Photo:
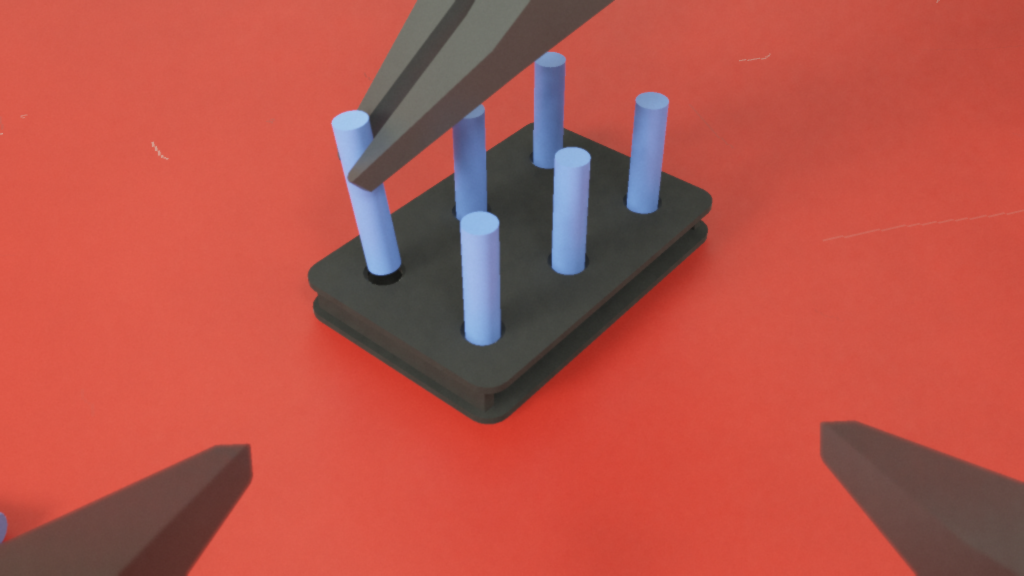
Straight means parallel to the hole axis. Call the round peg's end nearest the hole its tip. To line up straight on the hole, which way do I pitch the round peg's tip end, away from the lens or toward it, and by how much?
Away from the lens, 2°
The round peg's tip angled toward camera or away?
toward
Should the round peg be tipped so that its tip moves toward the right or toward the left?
Its tip should move toward the left.
